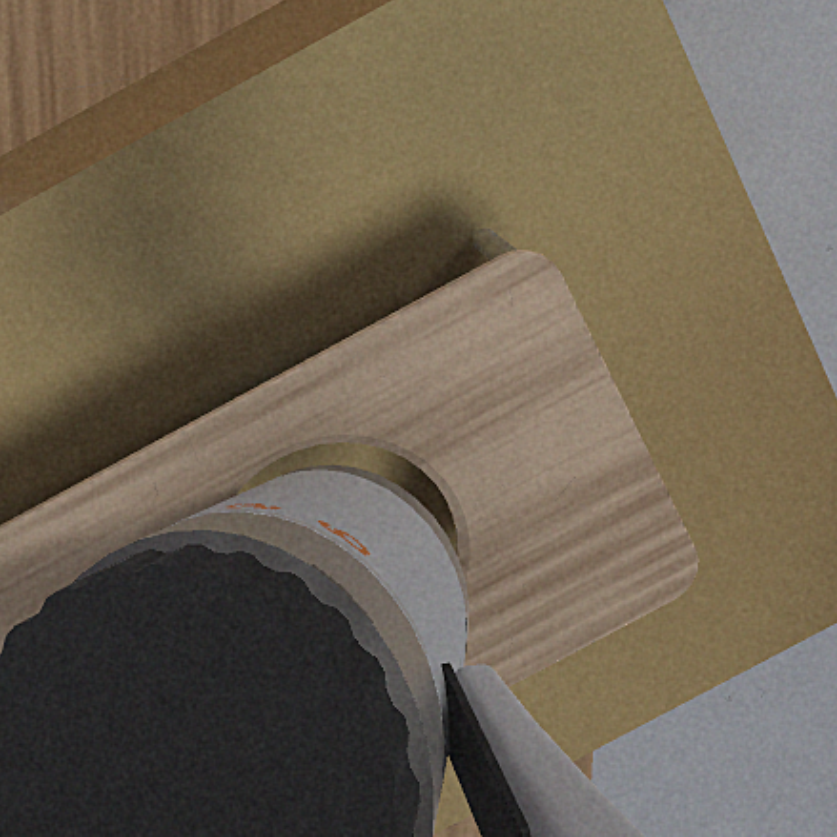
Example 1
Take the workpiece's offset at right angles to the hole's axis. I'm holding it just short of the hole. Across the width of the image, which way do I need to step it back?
To the right.
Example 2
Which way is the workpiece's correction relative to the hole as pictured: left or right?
Right
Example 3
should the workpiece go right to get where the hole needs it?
yes
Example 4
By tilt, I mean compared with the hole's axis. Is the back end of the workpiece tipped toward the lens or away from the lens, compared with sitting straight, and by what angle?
Toward the lens, 29°
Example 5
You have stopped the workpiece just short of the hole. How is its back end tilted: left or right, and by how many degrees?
Left, 13°
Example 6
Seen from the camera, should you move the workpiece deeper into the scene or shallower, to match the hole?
Deeper
